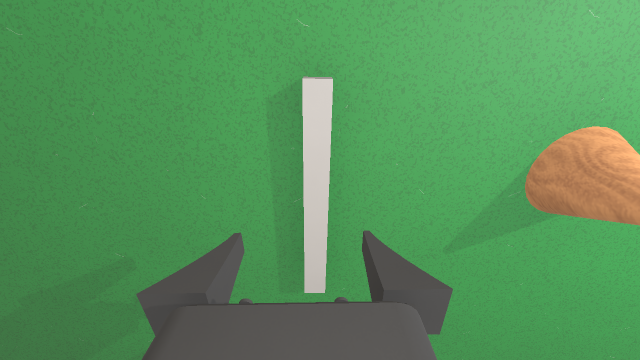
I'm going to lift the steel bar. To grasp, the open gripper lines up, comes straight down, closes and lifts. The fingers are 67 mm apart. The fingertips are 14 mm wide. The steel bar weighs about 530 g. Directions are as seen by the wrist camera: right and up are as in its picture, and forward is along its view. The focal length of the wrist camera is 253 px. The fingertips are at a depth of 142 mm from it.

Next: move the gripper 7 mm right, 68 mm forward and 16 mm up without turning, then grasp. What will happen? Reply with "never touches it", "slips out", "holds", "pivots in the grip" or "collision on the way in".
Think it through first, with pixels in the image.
Open fingertips: [276, 202] and [357, 201]
Their height above the table: 9 mm
Way in: clear.
The fingers overlap it by 10 mm from their tips.
Width at the pads: 19 mm
Once gripped, the pads press on it head-on.
Weight: about 530 g
Center of mass: [316, 201], 1 mm horizontally from the middle of where it's gripped
The pads can hold that.
Answer: holds
